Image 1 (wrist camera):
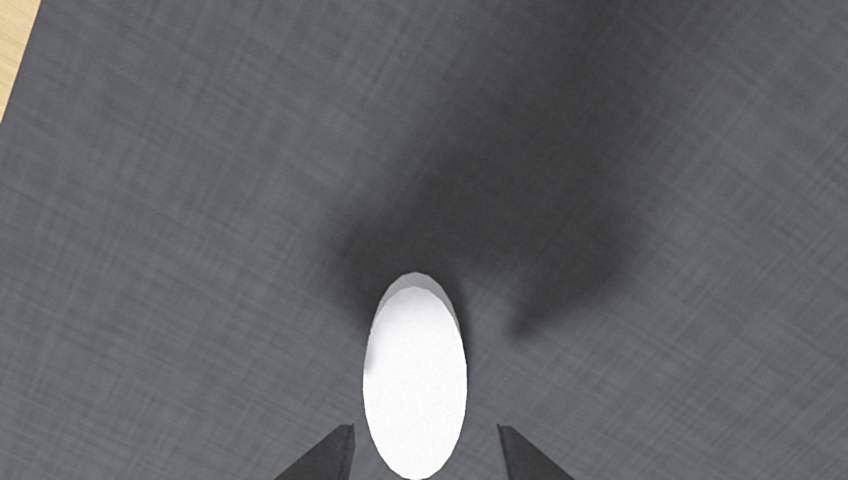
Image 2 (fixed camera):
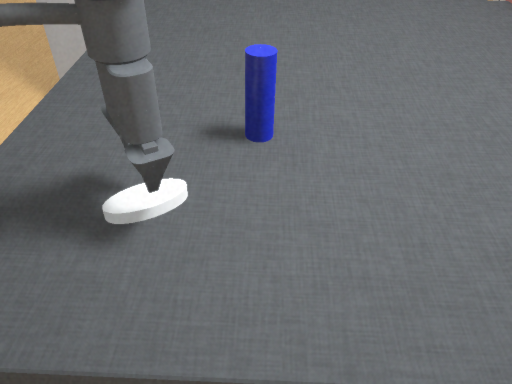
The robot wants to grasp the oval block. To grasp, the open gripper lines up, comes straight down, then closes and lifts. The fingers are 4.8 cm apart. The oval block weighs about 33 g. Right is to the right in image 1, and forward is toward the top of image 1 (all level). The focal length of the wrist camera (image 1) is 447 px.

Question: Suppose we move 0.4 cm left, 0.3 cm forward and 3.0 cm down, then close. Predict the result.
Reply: It's held firmly, and lifts cleanly.

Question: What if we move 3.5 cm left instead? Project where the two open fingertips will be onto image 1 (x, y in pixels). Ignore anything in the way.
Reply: (252, 434) and (392, 435)

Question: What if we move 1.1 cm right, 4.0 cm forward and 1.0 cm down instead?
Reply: (387, 316) and (530, 316)

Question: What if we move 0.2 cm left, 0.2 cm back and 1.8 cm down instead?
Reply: (358, 405) and (484, 406)
